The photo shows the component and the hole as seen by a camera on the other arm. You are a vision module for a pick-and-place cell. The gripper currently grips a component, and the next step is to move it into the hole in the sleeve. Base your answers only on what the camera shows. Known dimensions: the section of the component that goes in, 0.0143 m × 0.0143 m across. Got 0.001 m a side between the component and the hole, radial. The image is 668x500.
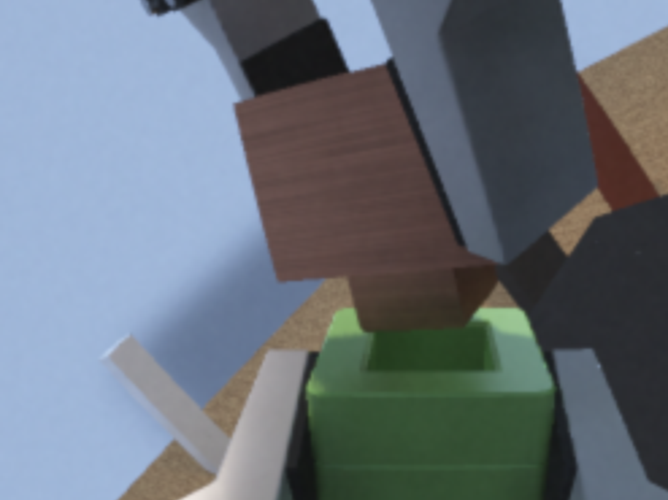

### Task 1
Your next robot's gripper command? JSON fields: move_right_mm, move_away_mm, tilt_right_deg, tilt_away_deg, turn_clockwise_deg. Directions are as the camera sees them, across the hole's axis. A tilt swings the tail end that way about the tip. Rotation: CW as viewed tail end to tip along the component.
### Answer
{"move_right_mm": -0.2, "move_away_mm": 0.6, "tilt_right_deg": 12, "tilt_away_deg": 0, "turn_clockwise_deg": -22}
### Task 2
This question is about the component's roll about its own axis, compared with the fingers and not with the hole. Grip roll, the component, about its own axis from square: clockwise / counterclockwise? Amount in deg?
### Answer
32° counterclockwise
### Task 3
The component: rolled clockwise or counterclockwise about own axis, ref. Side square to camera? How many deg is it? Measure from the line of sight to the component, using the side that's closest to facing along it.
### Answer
26° clockwise
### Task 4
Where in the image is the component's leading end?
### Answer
(432, 309)
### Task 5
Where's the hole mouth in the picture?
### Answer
(430, 344)
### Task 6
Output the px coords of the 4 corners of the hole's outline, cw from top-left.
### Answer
(375, 322), (485, 322), (496, 369), (365, 369)
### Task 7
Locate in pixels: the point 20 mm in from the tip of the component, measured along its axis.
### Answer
(400, 160)
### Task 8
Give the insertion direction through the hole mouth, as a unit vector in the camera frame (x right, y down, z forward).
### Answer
[0.00, 0.97, 0.25]
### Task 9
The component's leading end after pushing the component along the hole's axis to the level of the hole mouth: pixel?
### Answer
(432, 345)
